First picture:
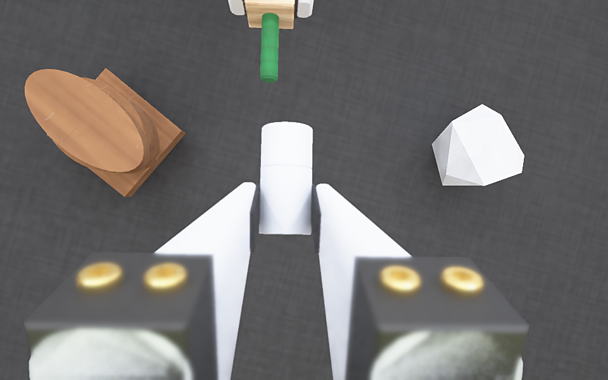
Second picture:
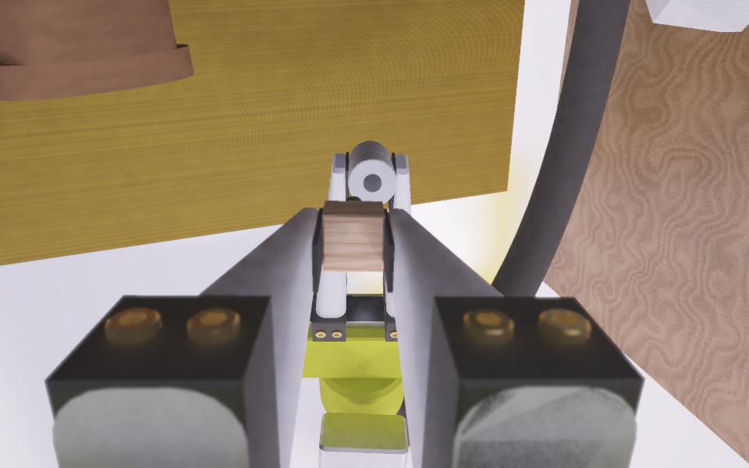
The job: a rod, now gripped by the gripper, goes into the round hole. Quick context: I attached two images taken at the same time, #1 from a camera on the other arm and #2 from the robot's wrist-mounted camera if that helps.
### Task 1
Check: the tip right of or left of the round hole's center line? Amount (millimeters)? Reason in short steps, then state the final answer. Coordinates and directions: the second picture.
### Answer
Tip at [353, 204], round hole at [372, 183]
Gap along the axis ≈ 16.1 mm
Pushed straight in, it lands at [353, 191]
Its miss has a component of 19.0 px left
Scale that way ≈ 2.75 px/mm
Offset = 19.0 / 2.75 = 6.9 mm
So: 6.9 mm left
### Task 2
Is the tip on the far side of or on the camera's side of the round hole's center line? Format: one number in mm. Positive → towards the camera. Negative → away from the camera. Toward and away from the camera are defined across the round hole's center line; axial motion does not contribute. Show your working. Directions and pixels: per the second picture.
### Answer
The second picture: tip at [353, 204], round hole at [372, 183]
The first picture: tip at [268, 80], round hole at [287, 128]
Let g be the gap along the axis, d the offset away from the second picture's camera, and s the offset to the right in the second picture
s ≈ -6.9 mm
In the second picture it looks 6.1 mm out along the axis: 0.26 g + 0.96 d + 0.07 s = 6.1
In the first picture it looks 16.4 mm out along the axis: 0.97 g + 0.25 d - 0.02 s = 16.4
Solving: g = 16.1 mm, d = 2.5 mm
So: -2.5
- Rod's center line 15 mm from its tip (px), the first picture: [269, 39]
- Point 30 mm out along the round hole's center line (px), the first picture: [288, 46]
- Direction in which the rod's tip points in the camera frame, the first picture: [-0.02, 0.99, -0.11]
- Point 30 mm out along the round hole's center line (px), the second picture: [375, 208]
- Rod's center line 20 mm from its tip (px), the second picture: [353, 223]
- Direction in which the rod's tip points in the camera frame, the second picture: [-0.03, -0.35, 0.94]
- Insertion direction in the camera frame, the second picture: [-0.04, -0.35, 0.94]
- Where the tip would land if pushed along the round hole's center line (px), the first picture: [267, 125]
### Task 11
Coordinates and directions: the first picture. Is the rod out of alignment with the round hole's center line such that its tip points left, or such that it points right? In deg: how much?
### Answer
0°
